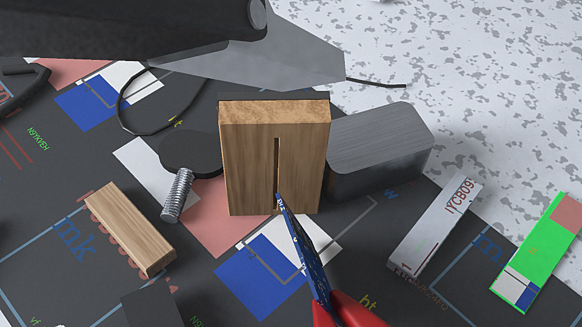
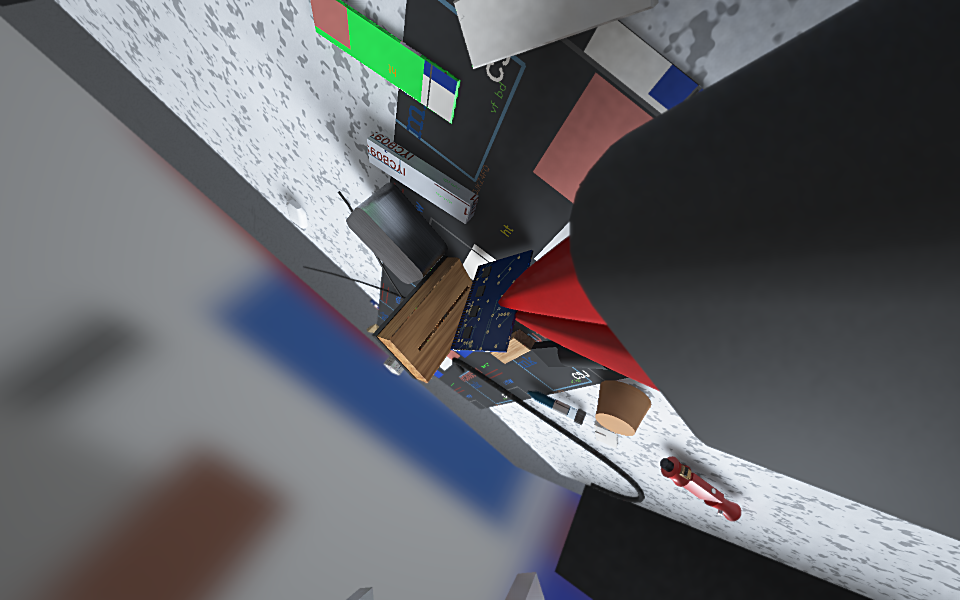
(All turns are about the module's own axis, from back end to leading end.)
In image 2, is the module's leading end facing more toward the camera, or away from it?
Away

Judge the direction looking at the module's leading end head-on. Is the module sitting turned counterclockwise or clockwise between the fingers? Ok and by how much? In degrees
19.2° clockwise
